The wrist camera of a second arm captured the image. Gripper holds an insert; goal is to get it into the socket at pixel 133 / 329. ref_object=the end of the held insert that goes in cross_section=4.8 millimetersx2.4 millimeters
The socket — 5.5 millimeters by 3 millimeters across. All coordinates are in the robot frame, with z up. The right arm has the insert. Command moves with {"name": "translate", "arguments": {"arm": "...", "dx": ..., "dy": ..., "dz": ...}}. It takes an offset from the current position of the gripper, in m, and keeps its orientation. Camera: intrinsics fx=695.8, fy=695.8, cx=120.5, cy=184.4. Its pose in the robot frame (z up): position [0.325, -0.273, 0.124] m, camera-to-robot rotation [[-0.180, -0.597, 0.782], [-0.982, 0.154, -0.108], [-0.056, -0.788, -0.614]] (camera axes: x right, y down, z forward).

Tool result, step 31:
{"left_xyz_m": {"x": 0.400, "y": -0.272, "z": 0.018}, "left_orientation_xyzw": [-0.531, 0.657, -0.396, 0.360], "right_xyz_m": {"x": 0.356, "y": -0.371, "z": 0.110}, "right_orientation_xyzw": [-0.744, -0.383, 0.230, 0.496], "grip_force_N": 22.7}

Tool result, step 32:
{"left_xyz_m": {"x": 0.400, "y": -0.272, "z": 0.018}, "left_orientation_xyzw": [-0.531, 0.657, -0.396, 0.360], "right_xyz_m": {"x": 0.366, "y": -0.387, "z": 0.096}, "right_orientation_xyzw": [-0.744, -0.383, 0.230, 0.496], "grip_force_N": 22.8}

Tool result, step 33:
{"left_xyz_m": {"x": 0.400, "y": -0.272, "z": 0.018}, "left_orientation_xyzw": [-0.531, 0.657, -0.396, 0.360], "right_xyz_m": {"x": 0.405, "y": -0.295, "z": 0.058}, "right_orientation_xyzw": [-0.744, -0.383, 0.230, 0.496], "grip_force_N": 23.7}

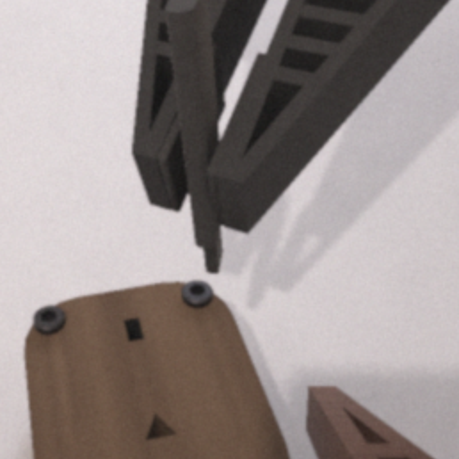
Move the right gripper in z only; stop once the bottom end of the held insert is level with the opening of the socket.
{"name": "translate", "arguments": {"arm": "right", "dx": 0.000, "dy": 0.000, "dz": -0.016}}
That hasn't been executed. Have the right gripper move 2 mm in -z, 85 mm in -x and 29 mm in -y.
{"name": "translate", "arguments": {"arm": "right", "dx": -0.085, "dy": -0.029, "dz": -0.002}}
